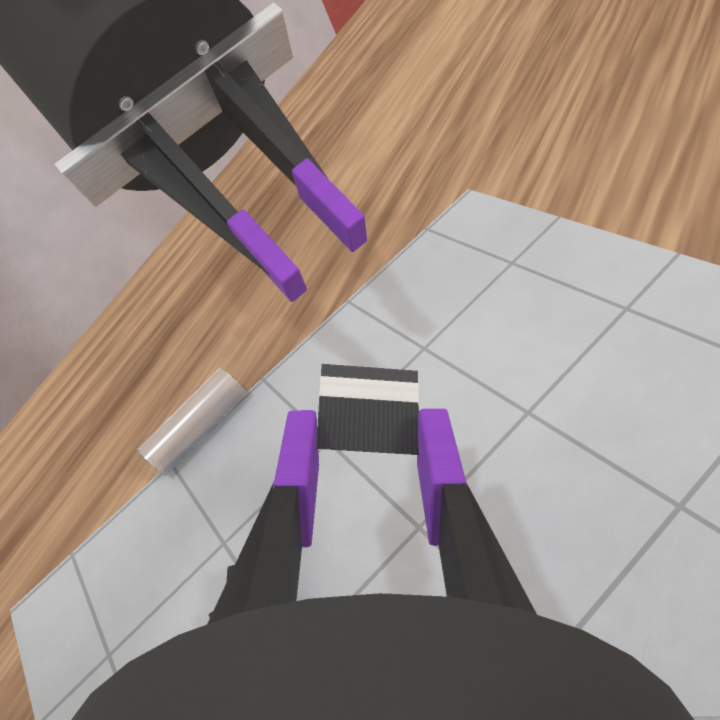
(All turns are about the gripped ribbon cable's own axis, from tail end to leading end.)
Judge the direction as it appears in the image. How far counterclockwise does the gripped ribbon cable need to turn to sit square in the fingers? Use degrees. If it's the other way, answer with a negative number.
6

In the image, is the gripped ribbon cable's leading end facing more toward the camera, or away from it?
Away
